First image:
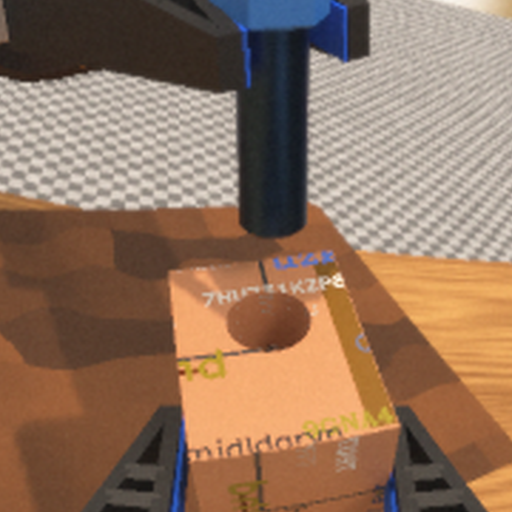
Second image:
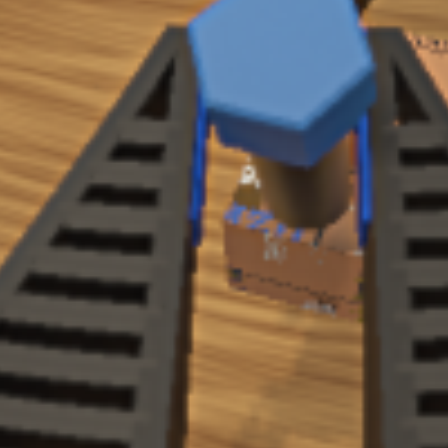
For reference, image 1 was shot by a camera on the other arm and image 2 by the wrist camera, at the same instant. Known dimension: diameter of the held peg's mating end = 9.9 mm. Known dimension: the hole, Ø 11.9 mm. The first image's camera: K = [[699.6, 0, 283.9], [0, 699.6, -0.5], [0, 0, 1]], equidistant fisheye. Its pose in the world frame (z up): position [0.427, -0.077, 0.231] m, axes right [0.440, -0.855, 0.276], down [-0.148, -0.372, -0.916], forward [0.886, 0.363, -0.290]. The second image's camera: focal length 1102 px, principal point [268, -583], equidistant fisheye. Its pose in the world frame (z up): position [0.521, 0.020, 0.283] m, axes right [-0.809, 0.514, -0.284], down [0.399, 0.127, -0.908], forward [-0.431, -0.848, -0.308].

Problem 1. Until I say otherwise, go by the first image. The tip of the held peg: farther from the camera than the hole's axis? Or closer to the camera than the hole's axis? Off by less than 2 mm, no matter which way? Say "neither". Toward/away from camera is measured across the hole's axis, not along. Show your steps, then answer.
The first image: tip at [273, 225], hole at [268, 320]
The second image: tip at [308, 194], hole at [352, 161]
Let g be the gap along the axis, d the offset away from the first image's camera, and s the offset to the right in the first image
s ≈ 1.1 mm
In the first image it looks 13.9 mm out along the axis: 0.67 g + 0.74 d - 0.01 s = 13.9
In the second image it looks -4.5 mm out along the axis: 0.47 g - 0.84 d + 0.27 s = -4.5
Solving: g = 8.9 mm, d = 10.7 mm
Final answer: farther
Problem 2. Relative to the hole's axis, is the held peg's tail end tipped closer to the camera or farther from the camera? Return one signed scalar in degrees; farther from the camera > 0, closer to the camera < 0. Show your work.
If it were straight, the held peg would be seen about 50° from end-on
It's seen about 59° from end-on
Its tail end leans 59 - 50 = 9° farther from the camera, so its tip points closer to the camera
Final answer: 9
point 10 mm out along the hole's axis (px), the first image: [266, 270]
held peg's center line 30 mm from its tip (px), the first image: [271, 23]
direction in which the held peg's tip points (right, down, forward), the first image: [0.00, 0.98, 0.21]
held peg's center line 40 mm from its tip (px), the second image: [279, 49]
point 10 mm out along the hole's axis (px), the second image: [357, 123]
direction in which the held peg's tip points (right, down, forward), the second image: [0.09, 0.85, 0.52]
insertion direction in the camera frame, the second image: [0.00, 0.92, 0.40]
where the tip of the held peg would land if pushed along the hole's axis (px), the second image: [306, 224]
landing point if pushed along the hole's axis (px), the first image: [274, 269]
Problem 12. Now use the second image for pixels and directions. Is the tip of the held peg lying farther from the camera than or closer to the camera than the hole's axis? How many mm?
closer, 9.7 mm
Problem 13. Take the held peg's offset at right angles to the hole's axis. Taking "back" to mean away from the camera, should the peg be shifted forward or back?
back
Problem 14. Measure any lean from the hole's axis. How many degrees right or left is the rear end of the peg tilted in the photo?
4° left.
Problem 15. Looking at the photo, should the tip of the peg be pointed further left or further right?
It should be pointed further left.
